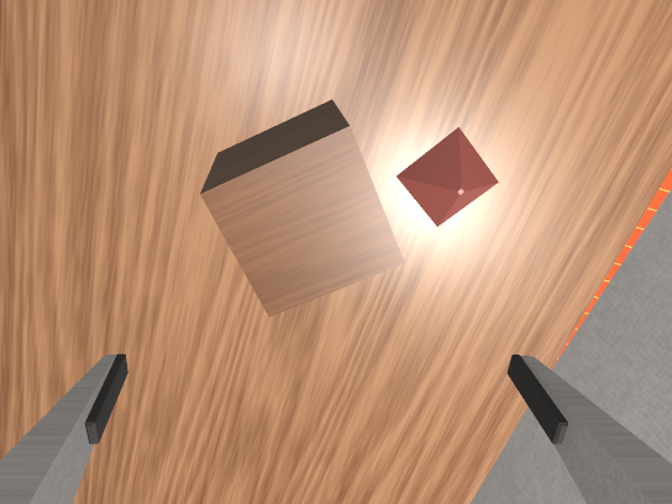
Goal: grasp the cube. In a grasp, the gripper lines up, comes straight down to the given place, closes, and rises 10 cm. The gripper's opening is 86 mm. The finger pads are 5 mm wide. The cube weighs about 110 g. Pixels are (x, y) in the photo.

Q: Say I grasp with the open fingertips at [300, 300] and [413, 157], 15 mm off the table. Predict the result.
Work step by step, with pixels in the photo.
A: Way in: clear.
The fingers overlap it by 42 mm from their tips.
They meet a corner or a slope.
That's too steep for friction to hold.
Answer: It slips out as the fingers close.
